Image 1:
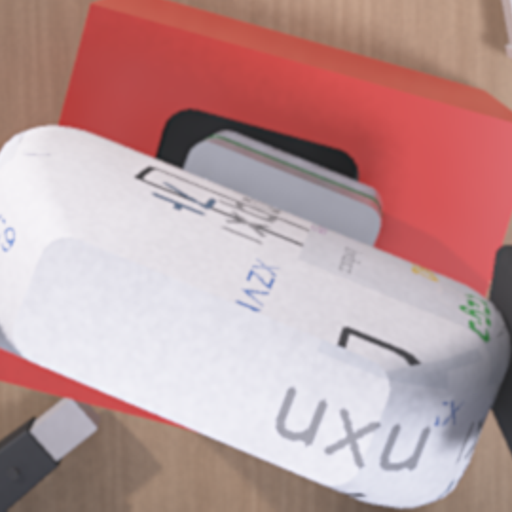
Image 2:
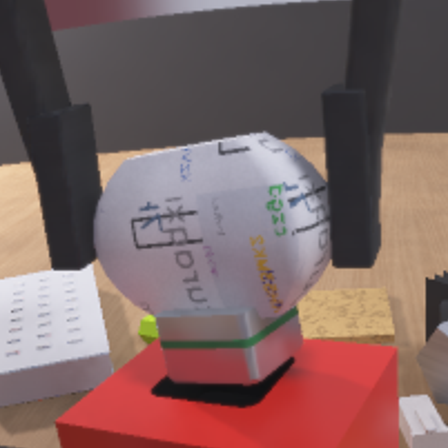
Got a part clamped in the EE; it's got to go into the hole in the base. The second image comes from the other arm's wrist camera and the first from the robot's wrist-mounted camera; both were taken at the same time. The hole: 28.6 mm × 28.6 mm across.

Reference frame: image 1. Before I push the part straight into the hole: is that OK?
Not yet. Swing the part's tail end 7° right and 5° away from the camera, pivoting on its tip. Turn it 5° counterclockwise, as seen from its tail end. Shift the part 4.1 mm left. Then push it straight in.
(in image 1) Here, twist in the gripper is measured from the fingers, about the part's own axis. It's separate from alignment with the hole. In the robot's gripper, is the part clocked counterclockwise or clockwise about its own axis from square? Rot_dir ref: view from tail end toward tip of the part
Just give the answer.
Clockwise
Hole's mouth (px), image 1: (241, 224)
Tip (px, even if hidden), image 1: (269, 242)
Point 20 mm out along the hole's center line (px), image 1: (235, 269)
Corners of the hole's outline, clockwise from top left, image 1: (170, 101), (366, 156), (310, 343), (117, 292)
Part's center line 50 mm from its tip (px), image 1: (203, 352)
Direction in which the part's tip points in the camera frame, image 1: [0.08, -0.02, 1.00]
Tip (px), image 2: (238, 363)
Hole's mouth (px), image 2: (224, 374)
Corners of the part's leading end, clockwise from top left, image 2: (169, 382), (222, 346), (304, 345), (256, 384)
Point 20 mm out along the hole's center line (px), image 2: (214, 297)
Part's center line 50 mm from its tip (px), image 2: (194, 155)
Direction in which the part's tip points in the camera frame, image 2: [0.18, 0.93, 0.32]
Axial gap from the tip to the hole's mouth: 3.6 mm
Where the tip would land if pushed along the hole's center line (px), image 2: (239, 377)
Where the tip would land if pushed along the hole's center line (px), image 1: (269, 234)
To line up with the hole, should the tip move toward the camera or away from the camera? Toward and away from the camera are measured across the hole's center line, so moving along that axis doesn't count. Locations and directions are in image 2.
Away
